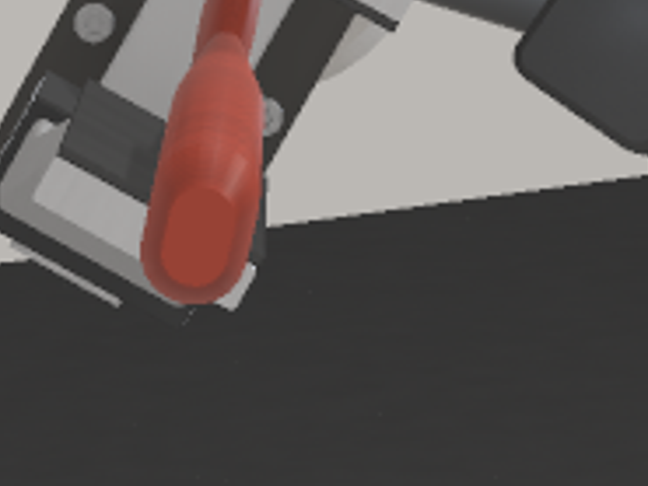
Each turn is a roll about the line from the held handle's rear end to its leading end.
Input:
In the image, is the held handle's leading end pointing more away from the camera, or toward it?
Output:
Toward

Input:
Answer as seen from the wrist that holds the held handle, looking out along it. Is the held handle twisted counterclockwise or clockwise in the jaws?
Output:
Clockwise

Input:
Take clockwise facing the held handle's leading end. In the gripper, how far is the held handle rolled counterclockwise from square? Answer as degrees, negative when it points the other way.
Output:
16

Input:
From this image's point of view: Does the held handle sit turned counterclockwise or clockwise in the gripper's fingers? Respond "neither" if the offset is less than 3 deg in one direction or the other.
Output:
Counterclockwise

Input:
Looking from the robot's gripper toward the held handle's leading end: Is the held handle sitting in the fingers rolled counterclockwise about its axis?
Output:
No
